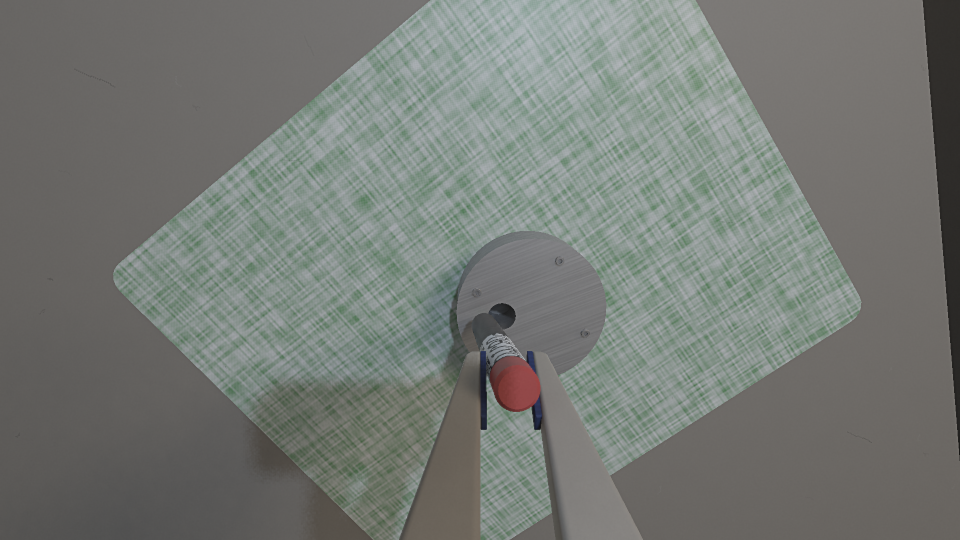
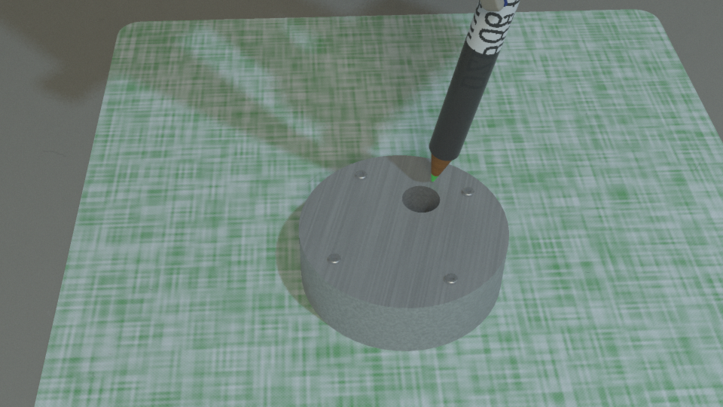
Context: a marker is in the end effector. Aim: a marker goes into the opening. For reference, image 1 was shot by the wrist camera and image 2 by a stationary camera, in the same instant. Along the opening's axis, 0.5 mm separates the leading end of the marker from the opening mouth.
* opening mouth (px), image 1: (501, 316)
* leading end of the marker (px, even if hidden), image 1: (480, 319)
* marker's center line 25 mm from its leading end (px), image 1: (485, 327)
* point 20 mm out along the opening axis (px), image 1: (505, 332)
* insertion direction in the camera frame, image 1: [-0.03, -0.24, 0.97]
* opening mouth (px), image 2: (421, 199)
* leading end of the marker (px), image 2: (432, 180)
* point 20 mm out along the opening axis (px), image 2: (424, 157)
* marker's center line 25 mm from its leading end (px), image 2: (448, 136)
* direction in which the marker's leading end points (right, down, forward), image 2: [-0.16, 0.58, 0.80]
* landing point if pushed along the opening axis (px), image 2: (432, 181)
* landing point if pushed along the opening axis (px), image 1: (480, 319)
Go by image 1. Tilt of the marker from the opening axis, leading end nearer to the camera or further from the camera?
further
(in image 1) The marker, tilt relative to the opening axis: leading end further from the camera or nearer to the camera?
further
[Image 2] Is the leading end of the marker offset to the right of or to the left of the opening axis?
right
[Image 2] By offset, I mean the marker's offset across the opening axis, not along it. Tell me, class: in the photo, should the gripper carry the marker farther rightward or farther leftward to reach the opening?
It should carry it farther leftward.
